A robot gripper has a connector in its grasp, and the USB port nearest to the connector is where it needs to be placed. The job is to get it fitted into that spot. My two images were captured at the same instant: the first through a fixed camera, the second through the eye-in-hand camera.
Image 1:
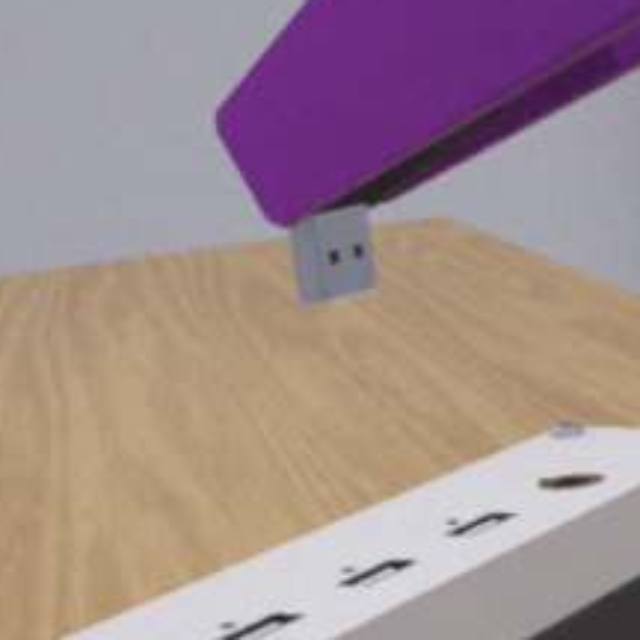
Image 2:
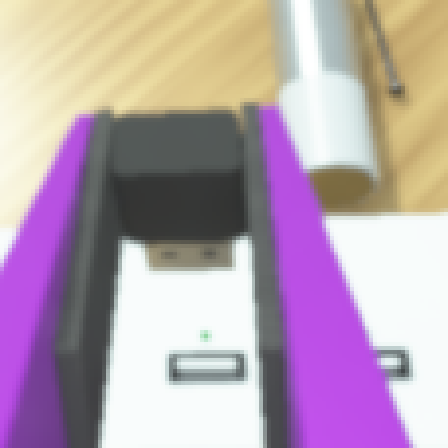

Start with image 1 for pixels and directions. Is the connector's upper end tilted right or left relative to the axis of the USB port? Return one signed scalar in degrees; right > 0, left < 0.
0
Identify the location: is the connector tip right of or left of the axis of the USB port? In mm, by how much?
0 mm
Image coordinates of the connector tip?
(339, 296)
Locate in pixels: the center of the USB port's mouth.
(378, 572)
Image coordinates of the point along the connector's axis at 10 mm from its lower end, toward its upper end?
(328, 223)
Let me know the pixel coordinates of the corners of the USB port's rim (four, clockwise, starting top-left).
(336, 585), (390, 560), (418, 561), (365, 586)
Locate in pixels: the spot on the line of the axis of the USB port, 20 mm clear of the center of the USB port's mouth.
(358, 433)
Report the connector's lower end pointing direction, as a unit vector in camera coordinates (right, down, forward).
[0.11, 0.97, 0.21]
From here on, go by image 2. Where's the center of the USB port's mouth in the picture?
(206, 367)
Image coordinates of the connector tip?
(191, 258)
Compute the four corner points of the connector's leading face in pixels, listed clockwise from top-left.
(147, 244), (235, 241), (237, 272), (147, 274)
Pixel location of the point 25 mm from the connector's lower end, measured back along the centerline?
(178, 161)
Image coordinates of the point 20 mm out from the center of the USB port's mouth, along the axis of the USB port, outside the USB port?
(199, 316)
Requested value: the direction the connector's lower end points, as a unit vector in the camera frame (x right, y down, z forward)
[0.14, 0.64, 0.76]
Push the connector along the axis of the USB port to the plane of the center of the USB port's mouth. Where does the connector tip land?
(206, 367)
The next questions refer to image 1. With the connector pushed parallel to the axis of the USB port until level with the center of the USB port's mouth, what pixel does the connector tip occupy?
(378, 572)
